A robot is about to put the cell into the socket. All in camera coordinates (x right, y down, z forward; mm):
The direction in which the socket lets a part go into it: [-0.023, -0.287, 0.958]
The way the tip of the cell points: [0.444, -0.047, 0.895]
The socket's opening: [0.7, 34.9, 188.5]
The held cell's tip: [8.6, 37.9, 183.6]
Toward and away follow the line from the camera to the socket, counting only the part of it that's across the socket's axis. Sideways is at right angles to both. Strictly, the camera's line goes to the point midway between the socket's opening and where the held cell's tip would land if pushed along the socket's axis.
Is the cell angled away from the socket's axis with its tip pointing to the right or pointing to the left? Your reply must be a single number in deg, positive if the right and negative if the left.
+26

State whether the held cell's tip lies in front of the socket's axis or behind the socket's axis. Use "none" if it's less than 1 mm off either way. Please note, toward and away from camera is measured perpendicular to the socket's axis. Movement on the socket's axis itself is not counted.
behind

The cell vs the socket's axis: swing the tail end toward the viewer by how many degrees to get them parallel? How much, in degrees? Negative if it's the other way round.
-16

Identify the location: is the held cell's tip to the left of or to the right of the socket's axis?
right
